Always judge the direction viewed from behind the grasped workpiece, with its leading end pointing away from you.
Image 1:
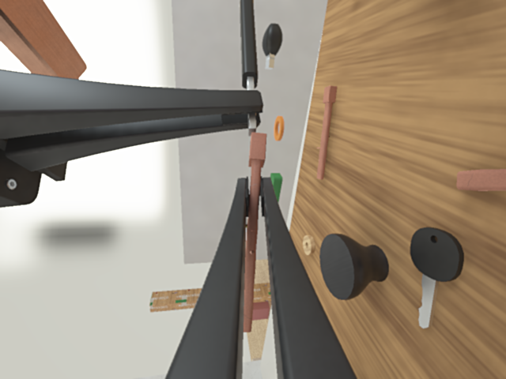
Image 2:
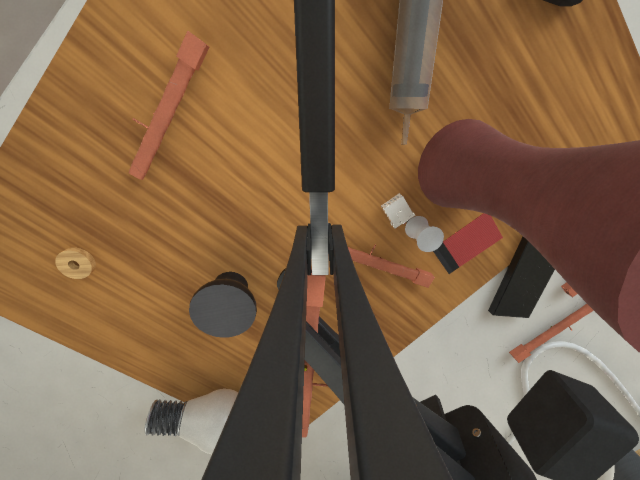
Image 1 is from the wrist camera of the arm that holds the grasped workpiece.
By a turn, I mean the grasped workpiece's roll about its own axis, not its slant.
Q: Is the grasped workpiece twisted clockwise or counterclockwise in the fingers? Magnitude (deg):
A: 4.9 degrees clockwise
